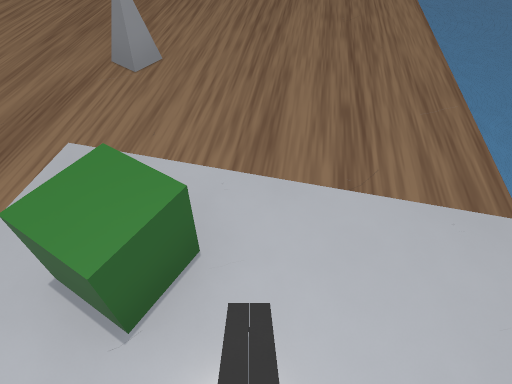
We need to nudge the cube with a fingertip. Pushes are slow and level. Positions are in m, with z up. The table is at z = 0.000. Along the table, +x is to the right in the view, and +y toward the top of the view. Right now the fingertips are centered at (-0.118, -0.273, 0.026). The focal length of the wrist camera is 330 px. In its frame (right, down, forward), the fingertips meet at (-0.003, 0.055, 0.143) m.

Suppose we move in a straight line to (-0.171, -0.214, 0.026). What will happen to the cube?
It slides, and turns counterclockwise by about 30° (seen from above).

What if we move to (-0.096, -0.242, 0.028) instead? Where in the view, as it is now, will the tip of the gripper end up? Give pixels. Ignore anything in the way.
(293, 254)

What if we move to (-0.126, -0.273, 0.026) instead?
(230, 318)
